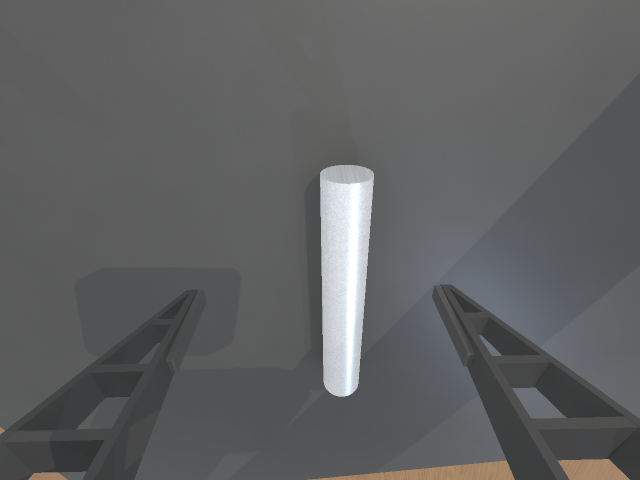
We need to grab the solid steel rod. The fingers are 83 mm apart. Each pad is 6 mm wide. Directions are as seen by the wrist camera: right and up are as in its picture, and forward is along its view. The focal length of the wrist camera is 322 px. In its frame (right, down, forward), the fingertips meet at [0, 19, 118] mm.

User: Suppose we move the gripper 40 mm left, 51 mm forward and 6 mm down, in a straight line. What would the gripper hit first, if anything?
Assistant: The solid steel rod
